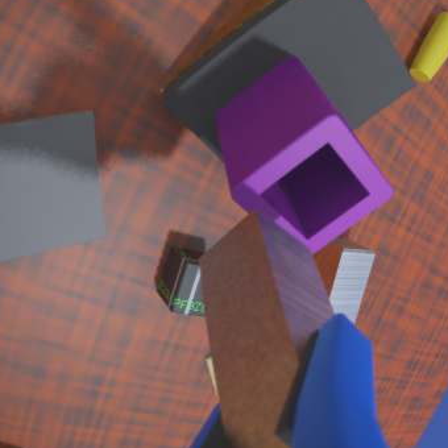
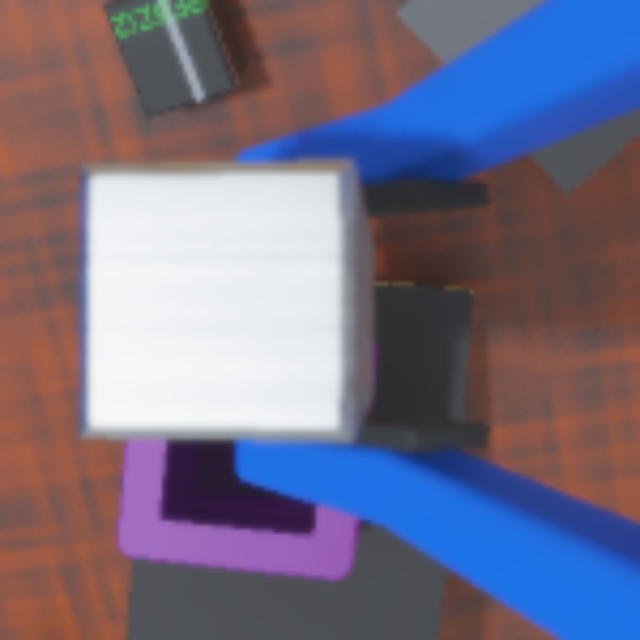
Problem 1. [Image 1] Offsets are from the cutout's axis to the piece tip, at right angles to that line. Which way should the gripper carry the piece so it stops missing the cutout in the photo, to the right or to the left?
It should carry it to the right.
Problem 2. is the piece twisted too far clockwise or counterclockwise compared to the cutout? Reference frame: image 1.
counterclockwise
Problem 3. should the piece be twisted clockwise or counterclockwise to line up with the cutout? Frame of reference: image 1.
clockwise
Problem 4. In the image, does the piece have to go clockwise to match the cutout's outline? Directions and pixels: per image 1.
Yes.
